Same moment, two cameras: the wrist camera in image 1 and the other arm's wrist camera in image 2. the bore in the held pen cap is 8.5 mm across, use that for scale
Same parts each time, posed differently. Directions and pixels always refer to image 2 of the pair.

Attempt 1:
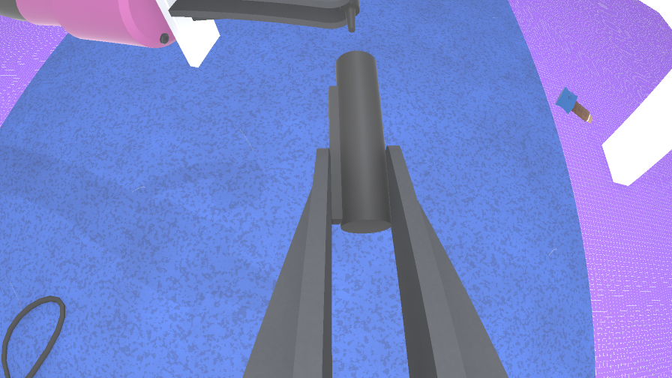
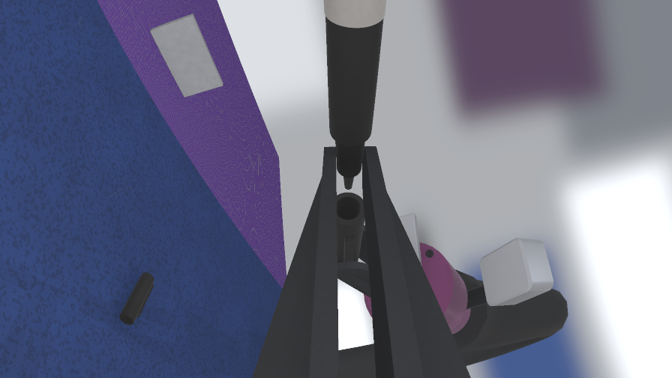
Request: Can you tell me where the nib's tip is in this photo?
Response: [348, 186]

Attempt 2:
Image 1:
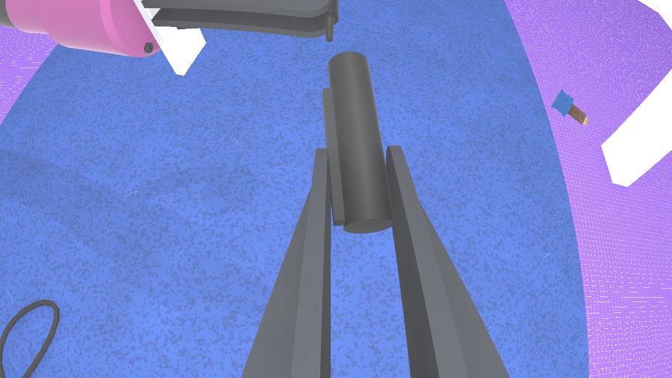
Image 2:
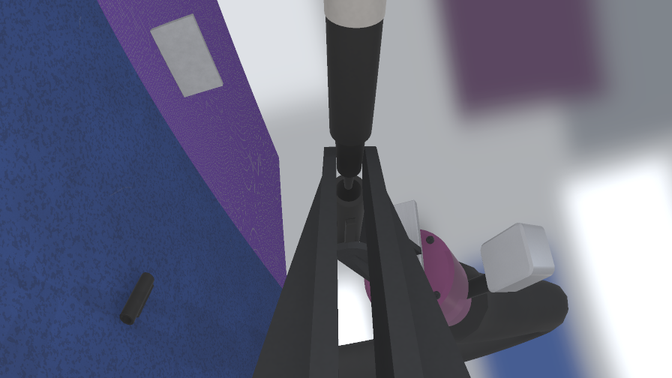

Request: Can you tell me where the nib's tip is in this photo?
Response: [348, 186]

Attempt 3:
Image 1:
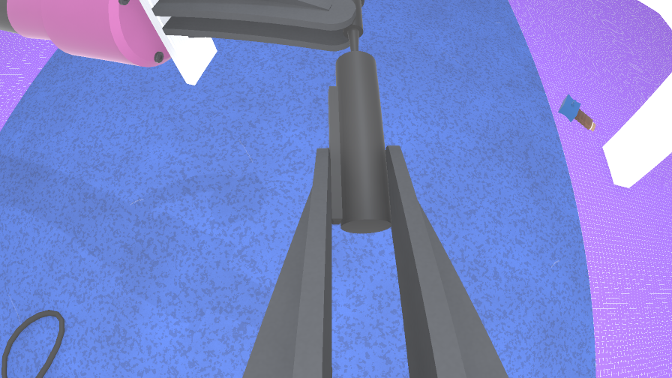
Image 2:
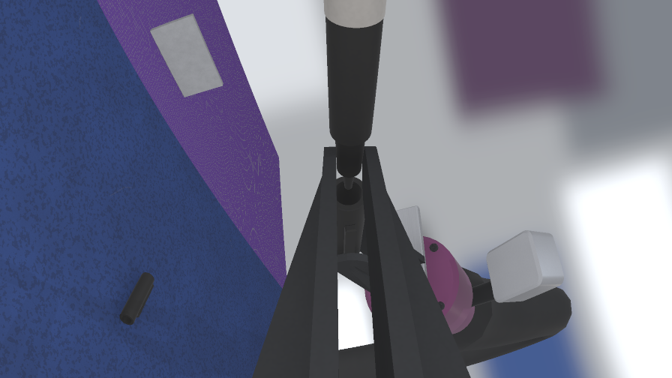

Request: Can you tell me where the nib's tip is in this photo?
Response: [348, 186]

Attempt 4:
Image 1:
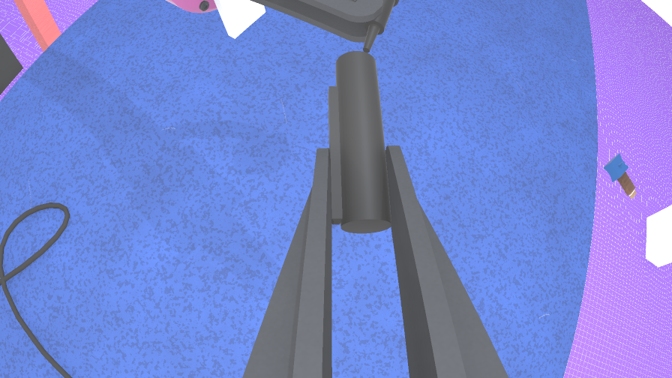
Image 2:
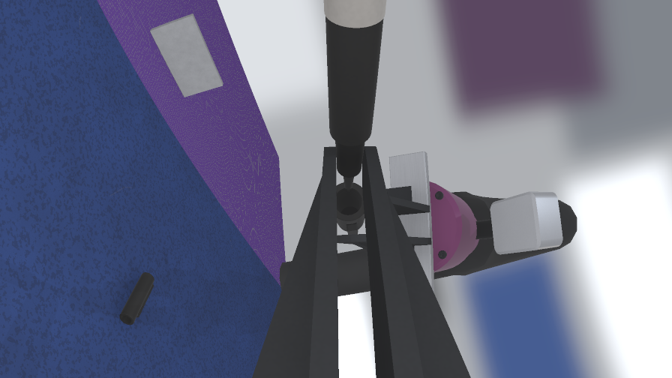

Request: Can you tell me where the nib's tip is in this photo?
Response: [348, 186]

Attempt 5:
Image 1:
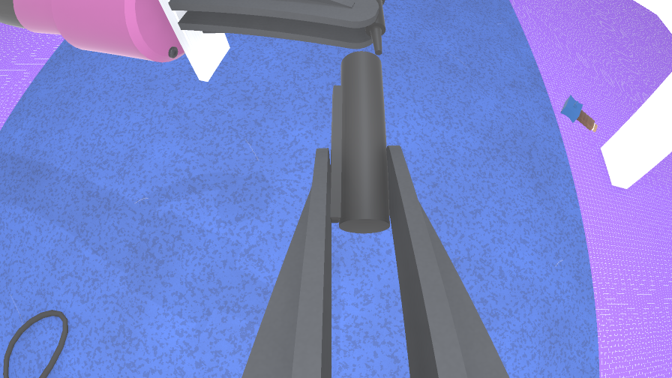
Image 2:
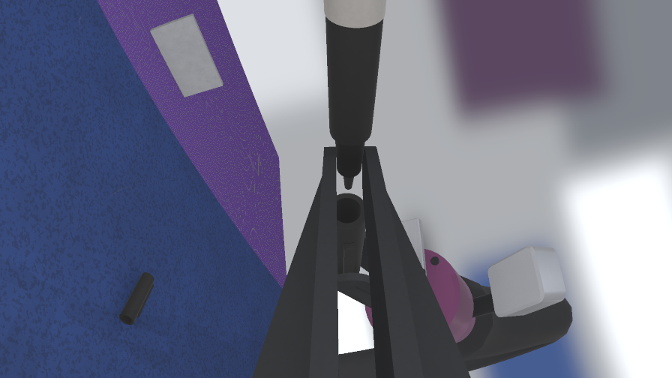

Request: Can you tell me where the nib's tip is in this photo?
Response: [348, 186]

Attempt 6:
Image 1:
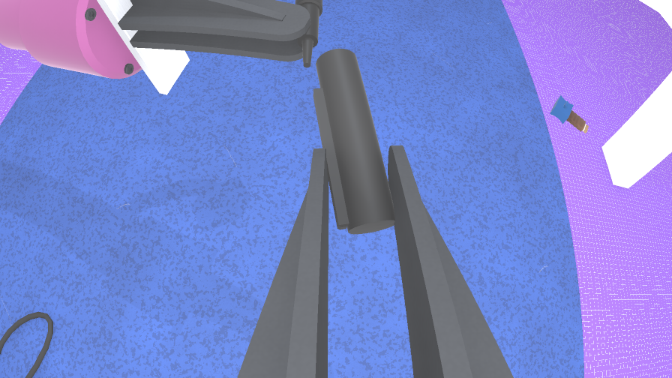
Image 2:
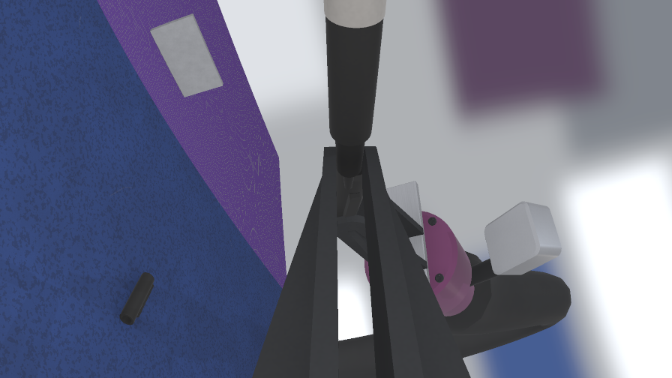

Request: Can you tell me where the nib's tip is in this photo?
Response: [348, 186]
